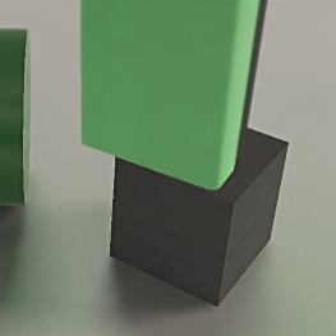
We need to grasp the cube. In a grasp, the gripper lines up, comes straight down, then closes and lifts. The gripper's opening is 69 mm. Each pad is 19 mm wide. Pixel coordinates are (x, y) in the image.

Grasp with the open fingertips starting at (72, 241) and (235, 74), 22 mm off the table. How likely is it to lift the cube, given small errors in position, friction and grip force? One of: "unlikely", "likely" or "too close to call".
too close to call
